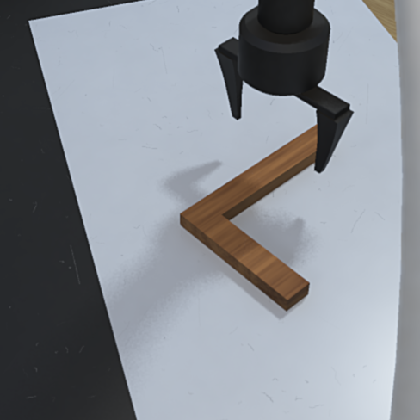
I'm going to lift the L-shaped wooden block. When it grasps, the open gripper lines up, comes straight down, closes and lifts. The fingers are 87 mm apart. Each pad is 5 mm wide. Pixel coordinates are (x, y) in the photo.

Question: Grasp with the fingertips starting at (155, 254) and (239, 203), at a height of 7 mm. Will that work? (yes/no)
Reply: no
